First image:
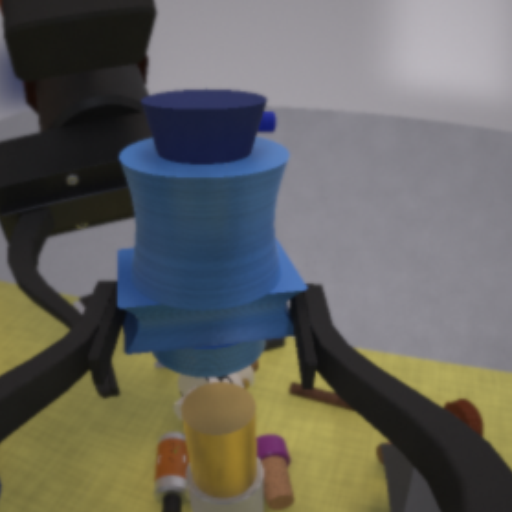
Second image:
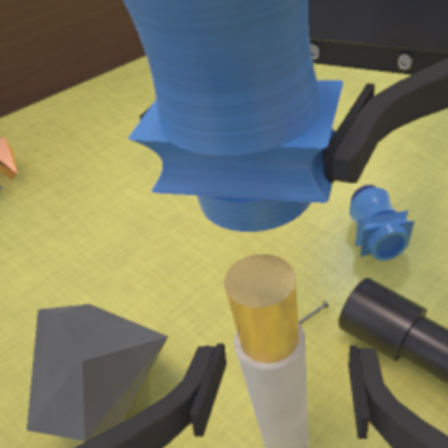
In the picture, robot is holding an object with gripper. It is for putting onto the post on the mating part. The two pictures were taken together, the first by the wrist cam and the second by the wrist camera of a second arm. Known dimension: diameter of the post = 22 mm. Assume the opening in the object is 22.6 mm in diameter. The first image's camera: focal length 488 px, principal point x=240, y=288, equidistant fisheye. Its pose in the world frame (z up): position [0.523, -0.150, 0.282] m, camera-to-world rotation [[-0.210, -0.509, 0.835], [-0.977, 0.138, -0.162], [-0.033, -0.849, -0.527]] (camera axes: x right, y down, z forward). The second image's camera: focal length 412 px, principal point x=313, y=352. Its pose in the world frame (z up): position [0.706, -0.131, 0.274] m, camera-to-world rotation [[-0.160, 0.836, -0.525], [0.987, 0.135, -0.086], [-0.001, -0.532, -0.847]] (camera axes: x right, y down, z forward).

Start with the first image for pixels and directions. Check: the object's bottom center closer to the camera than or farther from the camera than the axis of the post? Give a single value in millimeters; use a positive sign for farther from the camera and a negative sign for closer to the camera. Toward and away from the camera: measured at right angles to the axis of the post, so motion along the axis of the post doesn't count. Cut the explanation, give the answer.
-4
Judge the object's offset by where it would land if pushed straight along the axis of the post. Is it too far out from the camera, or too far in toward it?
Too far in toward the camera, 4 mm.
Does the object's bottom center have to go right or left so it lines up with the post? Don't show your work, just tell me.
Right
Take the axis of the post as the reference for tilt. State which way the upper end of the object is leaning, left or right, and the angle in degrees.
Right, 3 degrees
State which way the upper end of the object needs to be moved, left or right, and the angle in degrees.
Left, 3 degrees
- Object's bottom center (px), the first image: x=207, y=339
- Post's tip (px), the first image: x=218, y=407
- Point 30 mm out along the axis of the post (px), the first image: x=211, y=325
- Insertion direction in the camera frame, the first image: [0.03, 0.85, 0.53]
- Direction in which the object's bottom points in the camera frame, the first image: [-0.02, 0.85, 0.53]
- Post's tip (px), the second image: x=260, y=279
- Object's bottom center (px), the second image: x=257, y=194
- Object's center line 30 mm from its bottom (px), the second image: x=231, y=58
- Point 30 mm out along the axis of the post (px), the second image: x=246, y=196
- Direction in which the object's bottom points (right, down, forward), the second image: [0.05, 0.55, 0.84]
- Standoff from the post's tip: 28 mm
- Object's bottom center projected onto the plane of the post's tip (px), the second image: x=268, y=271
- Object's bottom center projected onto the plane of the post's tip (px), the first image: x=214, y=416
